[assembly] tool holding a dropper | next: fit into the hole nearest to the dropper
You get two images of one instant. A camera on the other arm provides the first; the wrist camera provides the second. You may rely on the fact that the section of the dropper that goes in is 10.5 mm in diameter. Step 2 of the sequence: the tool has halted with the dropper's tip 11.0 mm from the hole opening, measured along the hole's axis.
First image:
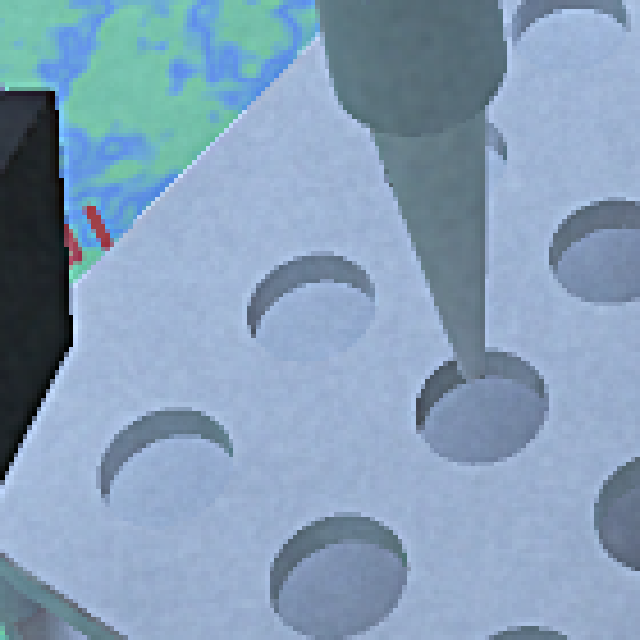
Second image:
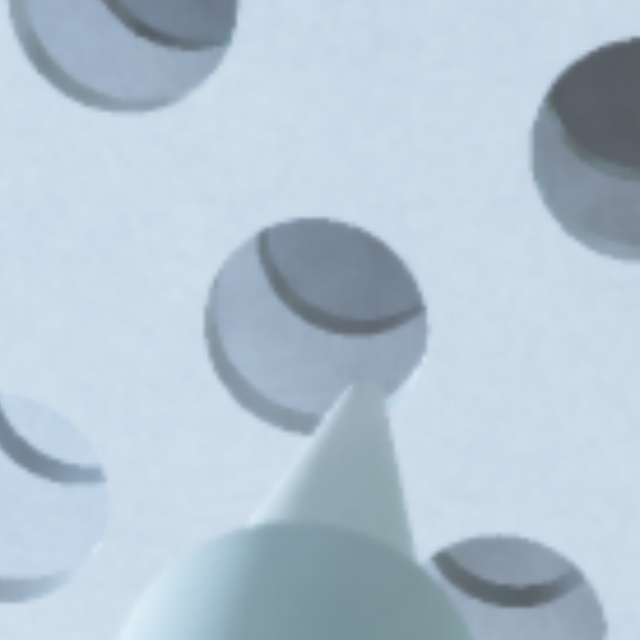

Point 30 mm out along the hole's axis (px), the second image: (245, 485)
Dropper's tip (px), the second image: (363, 400)
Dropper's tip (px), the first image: (472, 370)
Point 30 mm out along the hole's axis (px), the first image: (443, 202)
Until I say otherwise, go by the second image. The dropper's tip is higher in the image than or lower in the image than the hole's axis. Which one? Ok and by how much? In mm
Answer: Lower, 1.1 mm
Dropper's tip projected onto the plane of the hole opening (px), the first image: (485, 441)
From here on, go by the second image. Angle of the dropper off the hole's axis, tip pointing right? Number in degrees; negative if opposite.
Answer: -2
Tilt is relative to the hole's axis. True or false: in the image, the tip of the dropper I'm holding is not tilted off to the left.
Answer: False
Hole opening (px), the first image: (481, 406)
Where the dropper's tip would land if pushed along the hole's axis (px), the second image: (381, 348)
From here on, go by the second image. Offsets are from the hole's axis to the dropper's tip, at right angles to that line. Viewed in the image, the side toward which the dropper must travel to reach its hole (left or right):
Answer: Left
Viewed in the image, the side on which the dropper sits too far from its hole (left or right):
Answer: Right
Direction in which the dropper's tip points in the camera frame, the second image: [-0.02, -0.27, 0.96]
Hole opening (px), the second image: (316, 328)
